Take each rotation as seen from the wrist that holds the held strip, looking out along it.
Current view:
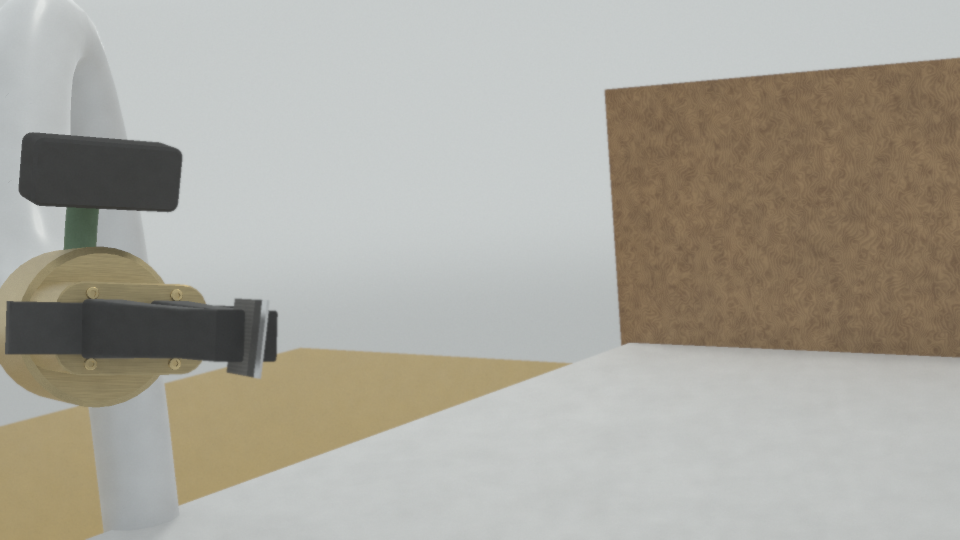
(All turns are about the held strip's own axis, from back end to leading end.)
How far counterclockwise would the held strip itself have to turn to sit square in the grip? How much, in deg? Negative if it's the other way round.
-5
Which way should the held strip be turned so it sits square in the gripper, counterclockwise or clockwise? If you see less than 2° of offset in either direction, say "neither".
clockwise
